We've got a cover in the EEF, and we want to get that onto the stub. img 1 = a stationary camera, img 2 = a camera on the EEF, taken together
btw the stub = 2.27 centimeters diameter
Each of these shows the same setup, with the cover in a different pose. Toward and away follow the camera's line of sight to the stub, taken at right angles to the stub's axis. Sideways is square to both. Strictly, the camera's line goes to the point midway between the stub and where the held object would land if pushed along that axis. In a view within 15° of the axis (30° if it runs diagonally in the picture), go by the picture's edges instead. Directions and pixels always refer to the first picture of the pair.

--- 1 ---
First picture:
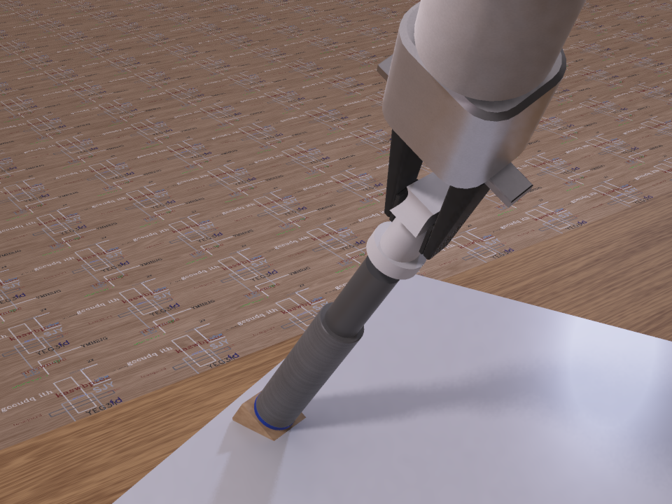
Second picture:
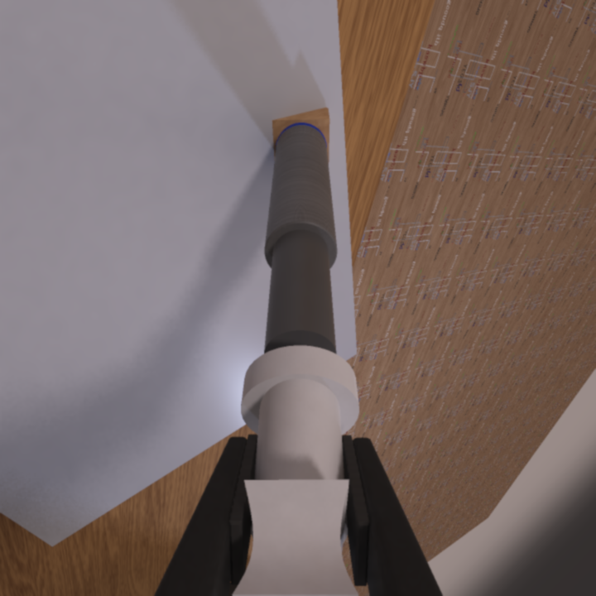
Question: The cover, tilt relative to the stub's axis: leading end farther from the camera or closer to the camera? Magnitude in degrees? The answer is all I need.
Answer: 0 degrees
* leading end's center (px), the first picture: (392, 255)
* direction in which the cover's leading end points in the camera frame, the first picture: [-0.41, 0.59, 0.69]
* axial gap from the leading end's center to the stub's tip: 11 mm

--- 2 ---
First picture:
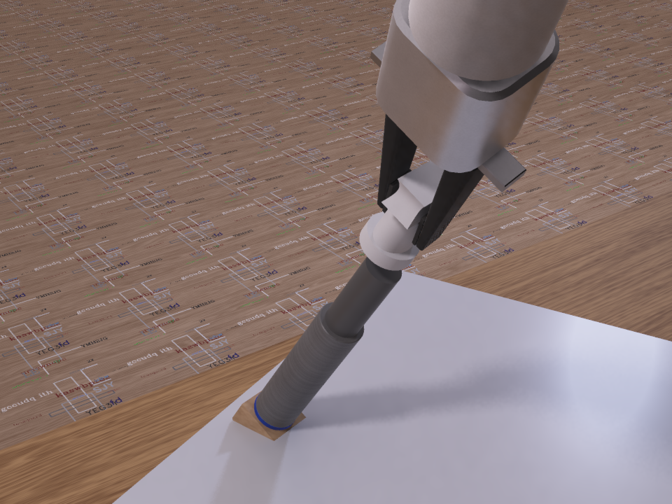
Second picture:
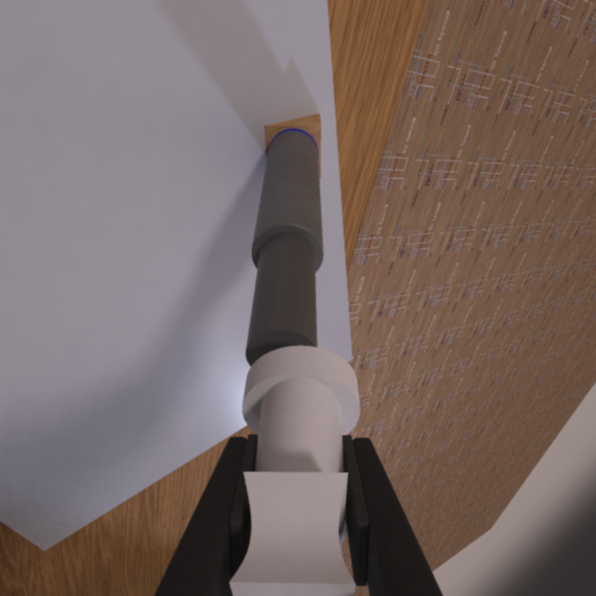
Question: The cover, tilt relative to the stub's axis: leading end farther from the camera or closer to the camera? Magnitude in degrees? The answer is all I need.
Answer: 1 degree farther
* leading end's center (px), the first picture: (385, 246)
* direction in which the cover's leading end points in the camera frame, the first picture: [-0.40, 0.58, 0.71]
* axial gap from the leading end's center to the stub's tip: 11 mm

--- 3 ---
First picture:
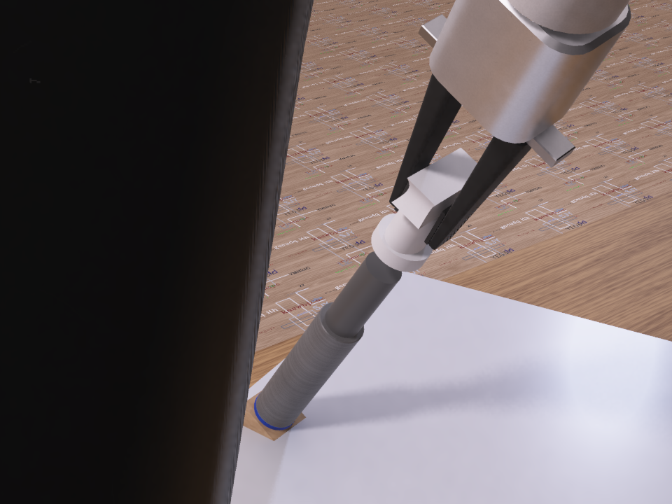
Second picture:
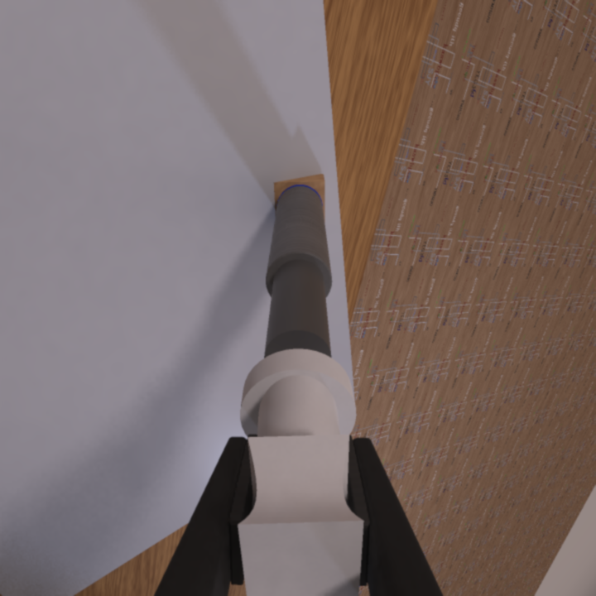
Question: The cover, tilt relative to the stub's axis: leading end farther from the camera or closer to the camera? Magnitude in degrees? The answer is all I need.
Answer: 2 degrees farther
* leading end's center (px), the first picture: (398, 248)
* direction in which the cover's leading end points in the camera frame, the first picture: [-0.37, 0.60, 0.71]
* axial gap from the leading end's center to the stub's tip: 18 mm

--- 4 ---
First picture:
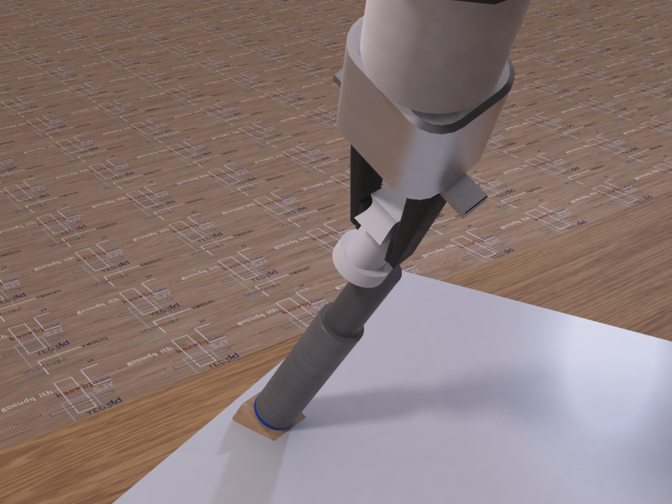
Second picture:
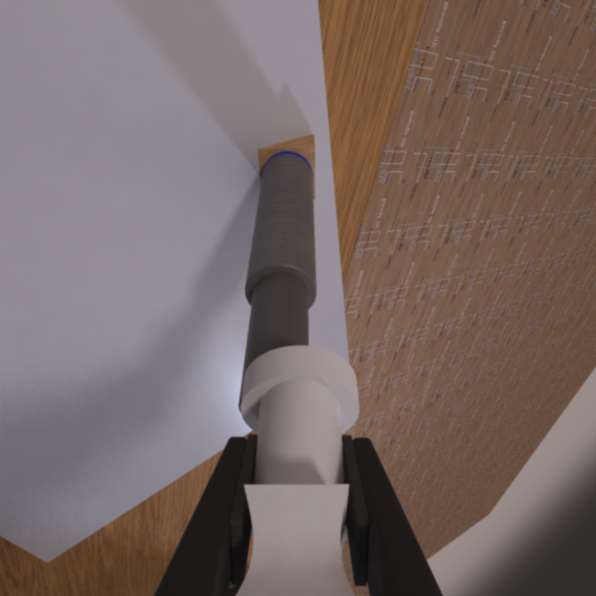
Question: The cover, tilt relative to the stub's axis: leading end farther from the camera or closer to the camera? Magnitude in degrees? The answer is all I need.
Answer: 1 degree closer
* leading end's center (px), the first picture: (358, 263)
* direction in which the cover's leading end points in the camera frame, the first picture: [-0.42, 0.60, 0.68]
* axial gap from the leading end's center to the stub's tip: 2 mm

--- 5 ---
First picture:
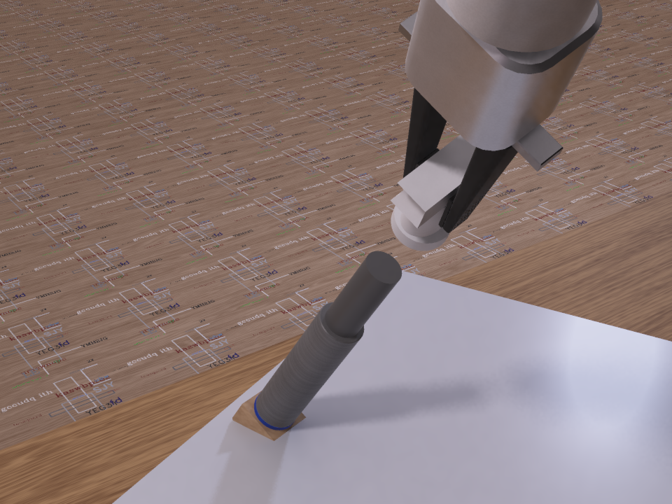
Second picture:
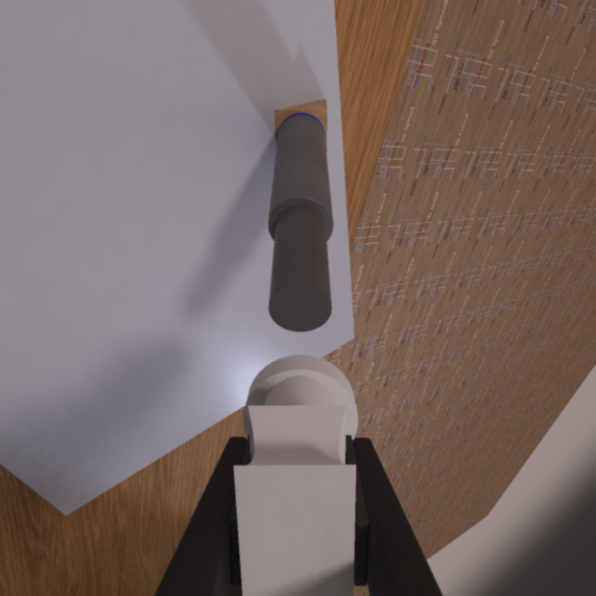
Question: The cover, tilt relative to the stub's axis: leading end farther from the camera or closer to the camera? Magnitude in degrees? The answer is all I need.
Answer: 23 degrees farther
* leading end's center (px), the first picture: (420, 223)
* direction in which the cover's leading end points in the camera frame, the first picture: [-0.13, 0.40, 0.91]
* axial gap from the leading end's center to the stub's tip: 36 mm
